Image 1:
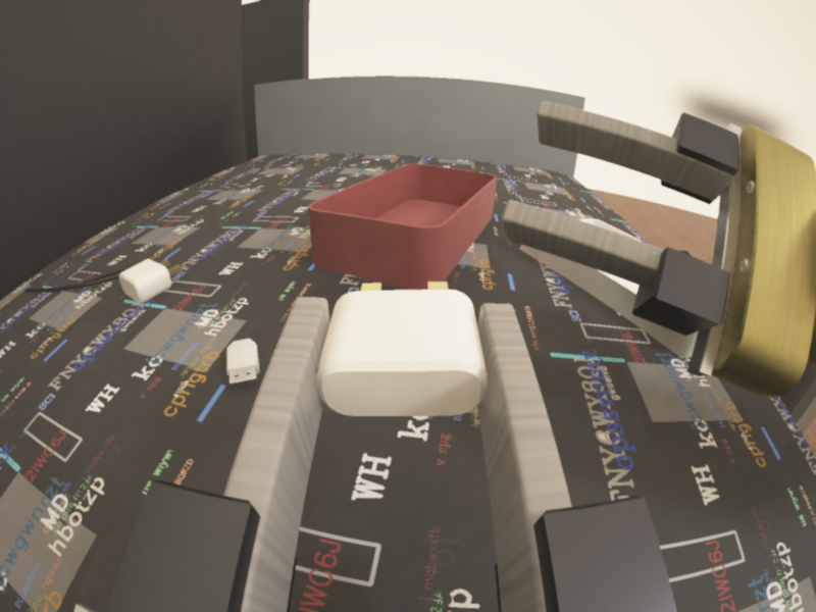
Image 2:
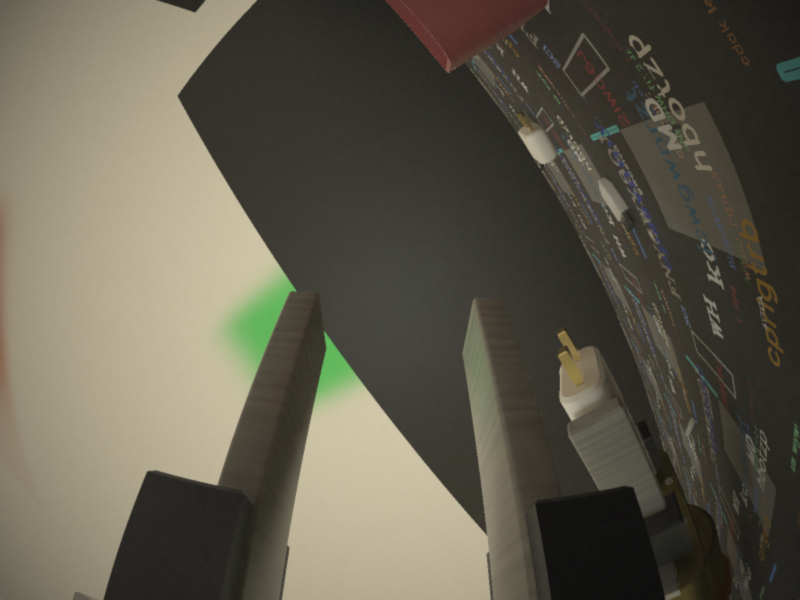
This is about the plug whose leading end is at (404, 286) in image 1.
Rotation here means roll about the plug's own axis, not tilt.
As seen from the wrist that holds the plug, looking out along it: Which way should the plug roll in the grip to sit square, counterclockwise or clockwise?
clockwise
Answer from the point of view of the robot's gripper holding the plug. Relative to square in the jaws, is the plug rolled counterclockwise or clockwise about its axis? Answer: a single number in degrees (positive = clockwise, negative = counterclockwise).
-3.7
